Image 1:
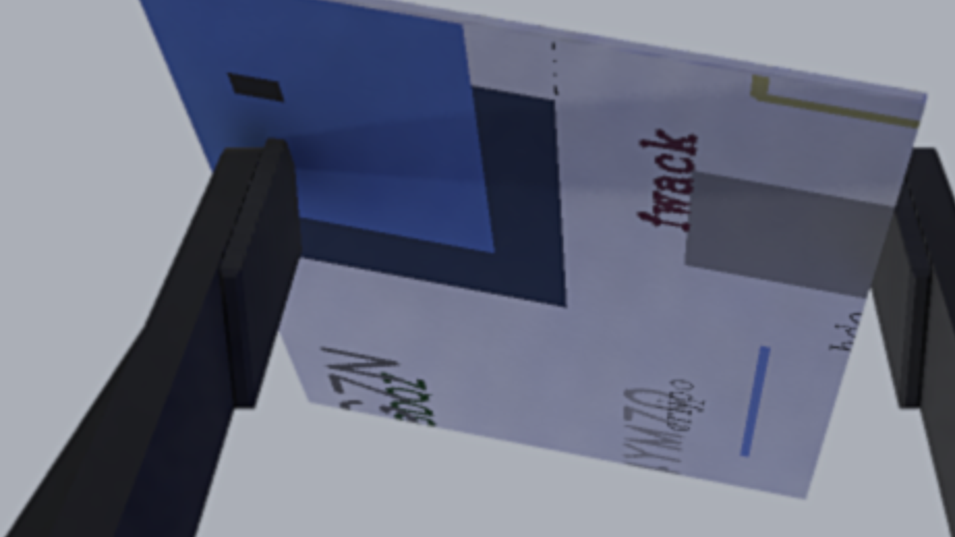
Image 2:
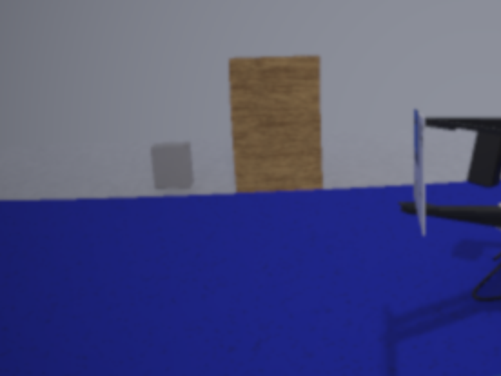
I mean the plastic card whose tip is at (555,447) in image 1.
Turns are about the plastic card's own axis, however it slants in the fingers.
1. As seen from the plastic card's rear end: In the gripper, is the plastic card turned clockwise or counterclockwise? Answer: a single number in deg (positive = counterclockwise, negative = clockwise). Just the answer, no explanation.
-11
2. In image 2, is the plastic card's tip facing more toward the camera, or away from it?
Toward
